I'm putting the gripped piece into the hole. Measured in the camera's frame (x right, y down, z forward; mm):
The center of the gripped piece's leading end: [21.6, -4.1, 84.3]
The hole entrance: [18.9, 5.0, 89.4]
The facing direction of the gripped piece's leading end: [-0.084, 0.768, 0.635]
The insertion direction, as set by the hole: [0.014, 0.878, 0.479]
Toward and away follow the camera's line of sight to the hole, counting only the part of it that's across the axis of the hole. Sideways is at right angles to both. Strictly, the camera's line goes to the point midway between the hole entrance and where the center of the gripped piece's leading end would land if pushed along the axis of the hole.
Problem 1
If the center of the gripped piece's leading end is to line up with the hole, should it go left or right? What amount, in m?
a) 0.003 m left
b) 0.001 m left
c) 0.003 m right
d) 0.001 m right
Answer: a
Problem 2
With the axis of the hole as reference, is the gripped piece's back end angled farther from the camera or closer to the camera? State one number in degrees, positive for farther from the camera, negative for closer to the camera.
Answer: -9
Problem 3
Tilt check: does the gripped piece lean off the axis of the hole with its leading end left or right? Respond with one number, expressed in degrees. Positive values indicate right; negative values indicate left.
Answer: -8
